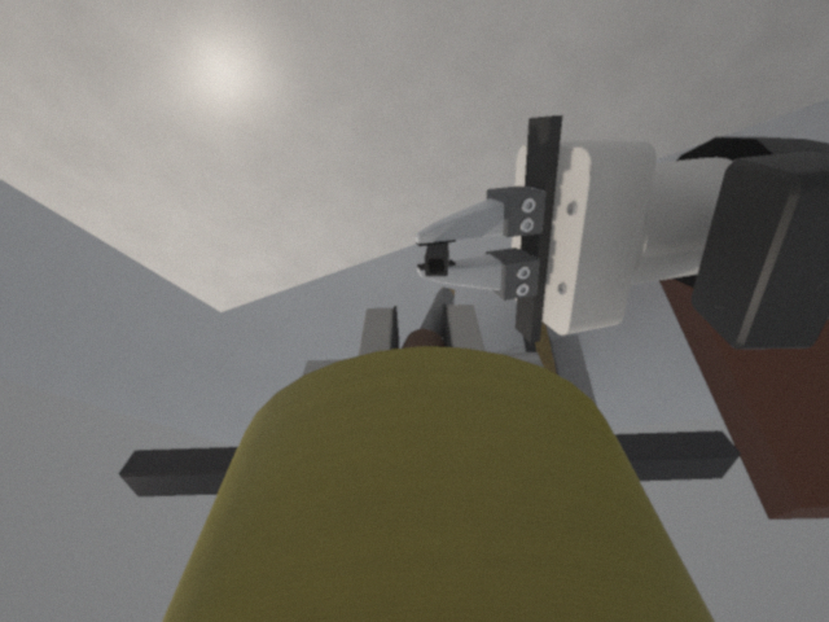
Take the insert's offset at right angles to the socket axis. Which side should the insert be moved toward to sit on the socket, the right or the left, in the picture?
left
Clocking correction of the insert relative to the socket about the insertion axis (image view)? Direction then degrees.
CCW 9.1 deg
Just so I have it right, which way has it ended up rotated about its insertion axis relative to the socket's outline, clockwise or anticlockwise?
Clockwise
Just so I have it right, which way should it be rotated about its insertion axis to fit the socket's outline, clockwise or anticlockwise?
Anticlockwise
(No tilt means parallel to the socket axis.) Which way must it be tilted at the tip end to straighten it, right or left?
left
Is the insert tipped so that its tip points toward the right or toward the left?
Its tip points toward the right.
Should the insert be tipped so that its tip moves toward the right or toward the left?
Its tip should move toward the left.
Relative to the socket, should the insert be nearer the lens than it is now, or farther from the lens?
Nearer
